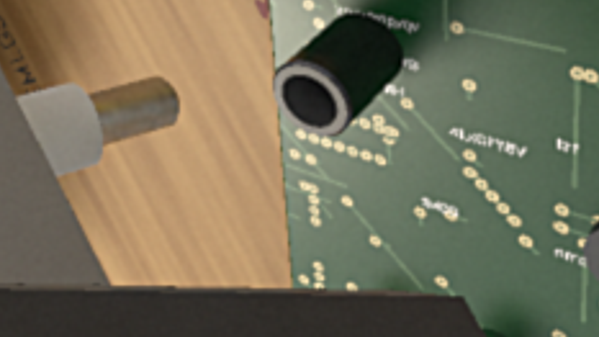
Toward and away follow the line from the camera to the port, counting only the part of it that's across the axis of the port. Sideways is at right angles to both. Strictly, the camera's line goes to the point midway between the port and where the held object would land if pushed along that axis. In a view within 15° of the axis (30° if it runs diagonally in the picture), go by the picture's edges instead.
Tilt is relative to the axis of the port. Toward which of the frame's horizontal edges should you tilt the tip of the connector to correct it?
Toward the top edge
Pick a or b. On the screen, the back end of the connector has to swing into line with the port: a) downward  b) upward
a
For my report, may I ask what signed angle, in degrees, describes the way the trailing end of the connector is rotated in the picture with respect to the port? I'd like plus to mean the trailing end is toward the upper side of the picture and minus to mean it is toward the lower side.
+20°
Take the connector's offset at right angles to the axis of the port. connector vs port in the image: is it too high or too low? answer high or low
high
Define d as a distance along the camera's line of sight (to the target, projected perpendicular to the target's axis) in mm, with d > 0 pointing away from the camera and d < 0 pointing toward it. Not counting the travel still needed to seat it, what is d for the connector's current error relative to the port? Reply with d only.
11.2
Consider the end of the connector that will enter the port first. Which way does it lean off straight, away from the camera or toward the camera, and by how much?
Toward the camera, 9°
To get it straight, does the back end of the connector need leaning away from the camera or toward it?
Toward the camera
